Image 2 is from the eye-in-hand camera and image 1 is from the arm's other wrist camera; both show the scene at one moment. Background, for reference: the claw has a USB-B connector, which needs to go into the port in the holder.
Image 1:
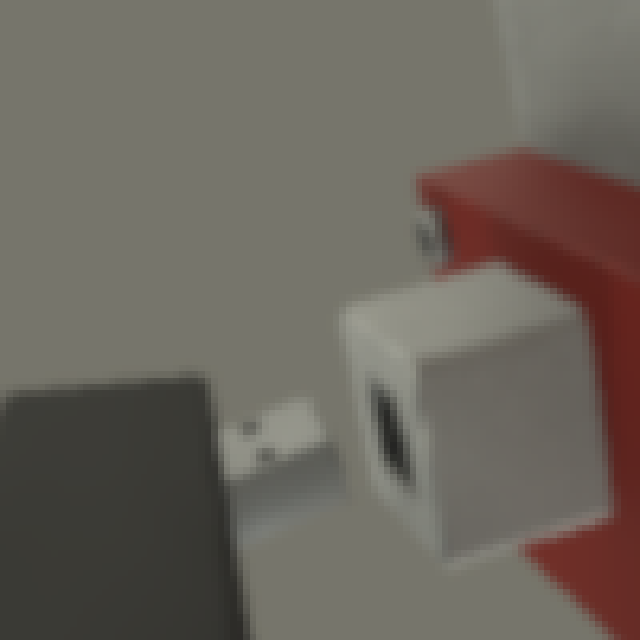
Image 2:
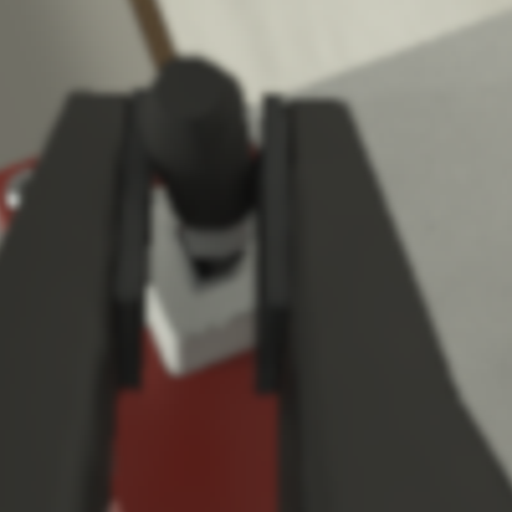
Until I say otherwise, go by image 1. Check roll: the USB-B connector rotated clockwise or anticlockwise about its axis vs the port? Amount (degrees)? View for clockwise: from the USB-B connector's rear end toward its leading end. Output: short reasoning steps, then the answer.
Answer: Across its leading end, its midline runs from (308, 415) to (343, 474)
Matched to the port, that would run from (312, 430) to (339, 458)
So it's rolled about 25° clockwise
So: Clockwise, 25 deg
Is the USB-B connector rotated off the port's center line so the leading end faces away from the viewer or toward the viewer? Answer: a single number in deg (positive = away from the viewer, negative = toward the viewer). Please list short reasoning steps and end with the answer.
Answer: If it were straight, the USB-B connector would be seen about 78° from end-on
It's seen about 81° from end-on
Its rear end leans 81 - 78 = 3° away from the viewer, so its leading end points toward the viewer
So: -3
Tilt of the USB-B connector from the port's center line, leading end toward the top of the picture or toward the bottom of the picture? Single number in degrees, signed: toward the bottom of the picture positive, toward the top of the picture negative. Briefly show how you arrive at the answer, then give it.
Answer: Leading end at (325, 444)
10 mm back along its center line: (221, 488)
If it were straight, that would be at (217, 476)
The difference has a component of 12.7 px toward the bottom of the picture
At about 11.55 px/mm, that's 12.7 / 11.55 = 1.1 mm
Its rear end leans asin(1.1 / 10) = 6° that way, so its leading end points toward the top of the picture
So: -6
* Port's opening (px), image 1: (390, 433)
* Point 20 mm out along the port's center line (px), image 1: (175, 498)
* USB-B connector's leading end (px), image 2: (220, 224)
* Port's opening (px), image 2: (213, 245)
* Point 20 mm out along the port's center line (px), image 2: (217, 180)
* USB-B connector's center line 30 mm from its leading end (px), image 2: (197, 124)
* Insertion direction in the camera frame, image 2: [0.03, 0.43, 0.90]
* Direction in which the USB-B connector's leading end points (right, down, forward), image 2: [0.13, 0.38, 0.91]
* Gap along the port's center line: 6.0 mm
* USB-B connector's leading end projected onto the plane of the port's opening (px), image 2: (219, 242)
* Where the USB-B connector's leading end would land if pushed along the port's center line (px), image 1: (388, 425)
